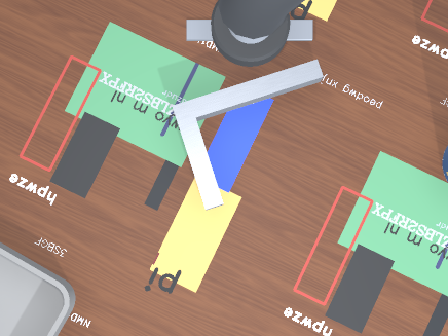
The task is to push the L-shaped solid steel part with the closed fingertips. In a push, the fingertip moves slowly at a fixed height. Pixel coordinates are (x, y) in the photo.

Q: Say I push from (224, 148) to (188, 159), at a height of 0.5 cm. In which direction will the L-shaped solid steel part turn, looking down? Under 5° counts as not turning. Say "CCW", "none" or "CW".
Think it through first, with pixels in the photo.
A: In the photo, it goes mostly left.
The center of mass is at (230, 119).
The push's line passes below the center of mass.
Pushing left, below the center of mass, turns it clockwise.
Answer: CW
